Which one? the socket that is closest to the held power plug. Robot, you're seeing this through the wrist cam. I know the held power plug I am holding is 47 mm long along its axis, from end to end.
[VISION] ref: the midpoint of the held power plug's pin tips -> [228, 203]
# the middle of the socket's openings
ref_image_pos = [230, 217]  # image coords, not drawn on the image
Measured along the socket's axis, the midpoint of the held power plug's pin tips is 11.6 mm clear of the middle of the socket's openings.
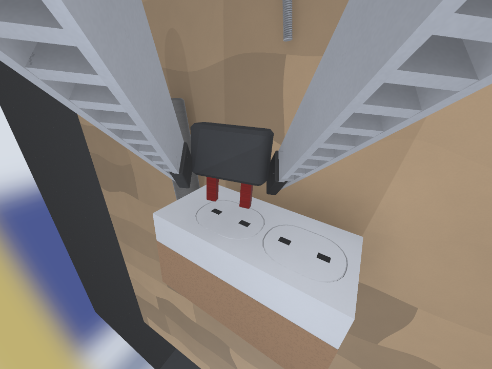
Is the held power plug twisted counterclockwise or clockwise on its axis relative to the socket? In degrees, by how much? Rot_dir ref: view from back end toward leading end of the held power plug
counterclockwise, 13°
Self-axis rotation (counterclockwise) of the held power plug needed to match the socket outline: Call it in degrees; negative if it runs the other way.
-13
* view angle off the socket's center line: 54°
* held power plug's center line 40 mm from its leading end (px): [231, 138]
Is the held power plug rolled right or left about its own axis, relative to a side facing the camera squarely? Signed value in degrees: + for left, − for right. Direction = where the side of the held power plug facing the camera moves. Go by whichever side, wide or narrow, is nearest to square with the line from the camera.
21
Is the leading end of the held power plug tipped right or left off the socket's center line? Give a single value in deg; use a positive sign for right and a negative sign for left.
0
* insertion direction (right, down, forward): [-0.08, 0.89, 0.46]
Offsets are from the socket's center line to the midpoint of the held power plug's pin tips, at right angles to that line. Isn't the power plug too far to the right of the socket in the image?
No
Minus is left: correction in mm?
1.5 mm
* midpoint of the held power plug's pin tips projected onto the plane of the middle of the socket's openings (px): [227, 218]
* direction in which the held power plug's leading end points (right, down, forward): [-0.07, 0.92, 0.38]
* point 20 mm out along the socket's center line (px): [231, 190]
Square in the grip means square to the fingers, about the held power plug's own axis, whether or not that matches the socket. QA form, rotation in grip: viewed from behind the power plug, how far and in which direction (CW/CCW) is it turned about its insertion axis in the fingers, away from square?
20° CW
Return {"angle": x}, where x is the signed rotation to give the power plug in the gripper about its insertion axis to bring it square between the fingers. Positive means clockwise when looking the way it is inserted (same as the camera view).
{"angle": -20}
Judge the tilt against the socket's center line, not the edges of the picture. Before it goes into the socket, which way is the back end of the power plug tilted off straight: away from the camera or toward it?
The back end is tilted 5° away from the camera.
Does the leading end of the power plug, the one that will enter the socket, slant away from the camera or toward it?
toward
